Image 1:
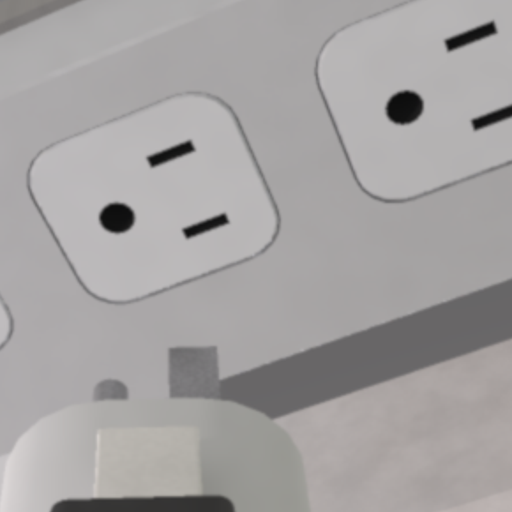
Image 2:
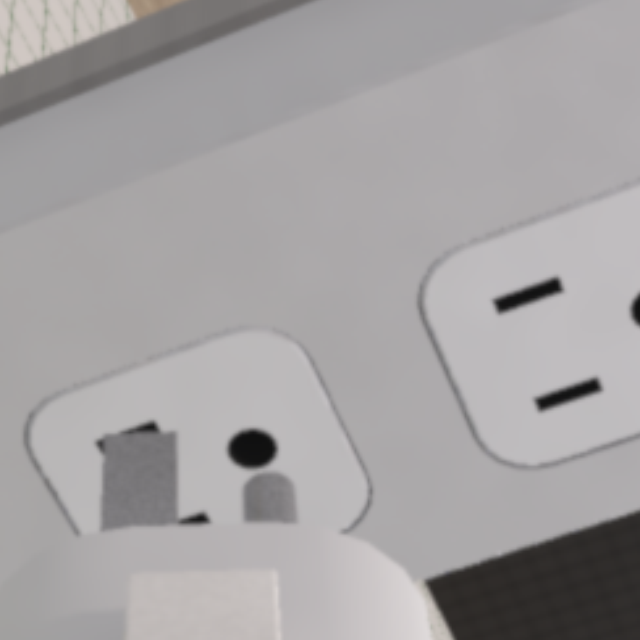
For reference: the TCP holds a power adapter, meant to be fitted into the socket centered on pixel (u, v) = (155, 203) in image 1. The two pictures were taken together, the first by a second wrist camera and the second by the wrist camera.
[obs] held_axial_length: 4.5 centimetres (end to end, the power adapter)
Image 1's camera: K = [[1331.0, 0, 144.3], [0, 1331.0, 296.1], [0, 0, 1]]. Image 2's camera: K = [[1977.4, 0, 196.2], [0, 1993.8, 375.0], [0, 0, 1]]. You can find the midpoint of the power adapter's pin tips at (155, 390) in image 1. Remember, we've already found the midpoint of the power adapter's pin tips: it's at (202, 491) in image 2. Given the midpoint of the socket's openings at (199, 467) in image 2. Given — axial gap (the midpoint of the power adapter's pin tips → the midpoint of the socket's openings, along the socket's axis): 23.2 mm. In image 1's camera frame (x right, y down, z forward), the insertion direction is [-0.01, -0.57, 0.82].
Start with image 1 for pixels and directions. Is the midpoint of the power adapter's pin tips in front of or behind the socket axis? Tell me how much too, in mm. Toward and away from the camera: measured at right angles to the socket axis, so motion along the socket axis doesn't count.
behind, 15 mm
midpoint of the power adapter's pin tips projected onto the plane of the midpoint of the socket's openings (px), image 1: (152, 292)
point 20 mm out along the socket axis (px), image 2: (198, 597)
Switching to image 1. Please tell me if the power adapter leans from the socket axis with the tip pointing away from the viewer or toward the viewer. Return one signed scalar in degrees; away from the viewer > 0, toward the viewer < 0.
+2
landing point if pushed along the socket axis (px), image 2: (203, 344)
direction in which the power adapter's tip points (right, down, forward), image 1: [0.01, -0.54, 0.84]
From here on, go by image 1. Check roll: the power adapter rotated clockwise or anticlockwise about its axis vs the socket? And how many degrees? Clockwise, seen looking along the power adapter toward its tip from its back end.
clockwise, 22 deg
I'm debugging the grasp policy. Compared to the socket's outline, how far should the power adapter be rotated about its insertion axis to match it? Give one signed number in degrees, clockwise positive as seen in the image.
-22°
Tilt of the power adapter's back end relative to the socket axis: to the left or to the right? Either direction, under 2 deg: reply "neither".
neither
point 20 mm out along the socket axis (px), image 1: (157, 282)
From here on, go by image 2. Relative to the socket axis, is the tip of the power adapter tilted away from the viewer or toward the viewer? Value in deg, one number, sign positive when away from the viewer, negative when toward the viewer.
-2
